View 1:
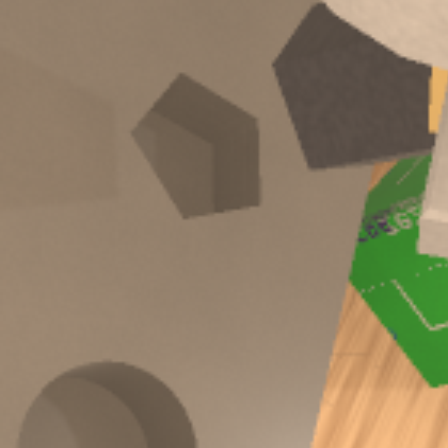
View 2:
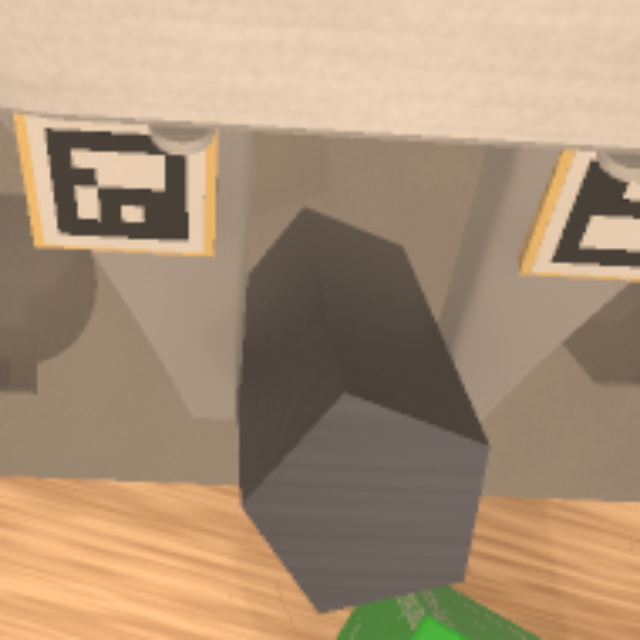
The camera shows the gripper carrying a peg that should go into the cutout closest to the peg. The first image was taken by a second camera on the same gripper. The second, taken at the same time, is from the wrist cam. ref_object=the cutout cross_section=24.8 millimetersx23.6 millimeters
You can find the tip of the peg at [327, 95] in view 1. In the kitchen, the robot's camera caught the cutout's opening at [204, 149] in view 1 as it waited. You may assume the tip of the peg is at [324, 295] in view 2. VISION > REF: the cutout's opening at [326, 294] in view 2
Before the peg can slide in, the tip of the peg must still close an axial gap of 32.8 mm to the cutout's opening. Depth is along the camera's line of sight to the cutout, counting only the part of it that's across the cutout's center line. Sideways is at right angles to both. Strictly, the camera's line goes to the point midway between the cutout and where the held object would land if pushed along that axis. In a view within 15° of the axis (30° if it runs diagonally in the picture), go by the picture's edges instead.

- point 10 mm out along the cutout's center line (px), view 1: [239, 129]
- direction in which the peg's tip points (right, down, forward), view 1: [-0.87, 0.09, 0.48]
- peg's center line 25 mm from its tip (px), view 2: [338, 362]
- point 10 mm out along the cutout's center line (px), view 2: [331, 295]
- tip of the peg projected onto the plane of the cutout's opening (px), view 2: [309, 295]
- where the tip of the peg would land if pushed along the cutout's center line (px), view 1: [201, 164]

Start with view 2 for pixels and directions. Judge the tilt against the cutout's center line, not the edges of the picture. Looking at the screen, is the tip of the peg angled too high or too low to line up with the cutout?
Too high

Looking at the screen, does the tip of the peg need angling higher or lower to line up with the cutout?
Lower

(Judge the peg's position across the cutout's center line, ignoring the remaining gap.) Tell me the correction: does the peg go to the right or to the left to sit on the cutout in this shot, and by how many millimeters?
To the right, 2.8 millimeters

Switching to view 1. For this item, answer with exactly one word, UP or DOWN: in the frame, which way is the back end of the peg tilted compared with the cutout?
DOWN

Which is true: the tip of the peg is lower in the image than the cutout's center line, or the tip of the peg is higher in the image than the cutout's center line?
lower

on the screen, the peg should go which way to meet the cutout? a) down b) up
b
